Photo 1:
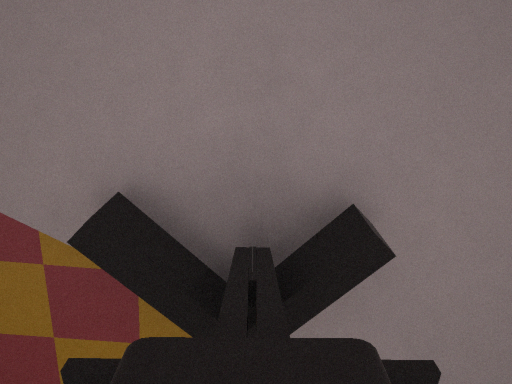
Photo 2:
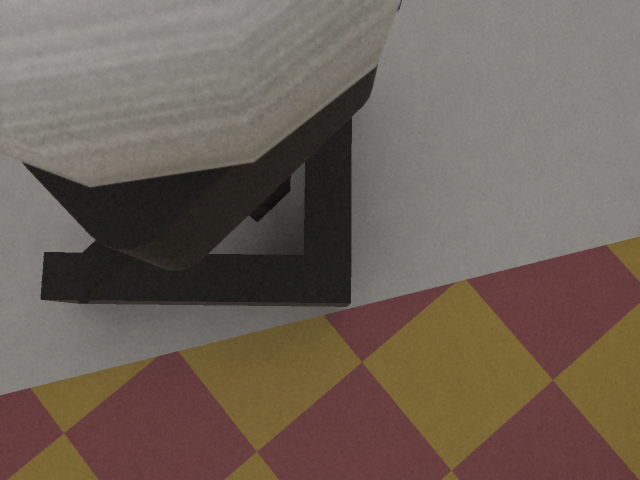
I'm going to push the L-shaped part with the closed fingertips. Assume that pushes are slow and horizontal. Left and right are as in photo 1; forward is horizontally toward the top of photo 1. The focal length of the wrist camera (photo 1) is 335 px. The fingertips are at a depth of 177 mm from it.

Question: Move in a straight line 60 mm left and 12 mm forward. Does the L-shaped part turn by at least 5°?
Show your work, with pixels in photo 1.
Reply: The push goes from (252, 258) to (136, 238).
In photo 1, it goes mostly left.
The center of mass is at (235, 280). Projected to the push's height, it's at (236, 273).
The push's line passes above the center of mass.
Pushing left, above the center of mass, turns it counterclockwise.
Answer: Yes

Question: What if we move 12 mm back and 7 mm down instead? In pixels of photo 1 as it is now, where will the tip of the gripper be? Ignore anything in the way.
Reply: (252, 270)

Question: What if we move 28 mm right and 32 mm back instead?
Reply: (303, 308)

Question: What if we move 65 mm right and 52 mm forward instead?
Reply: (389, 162)
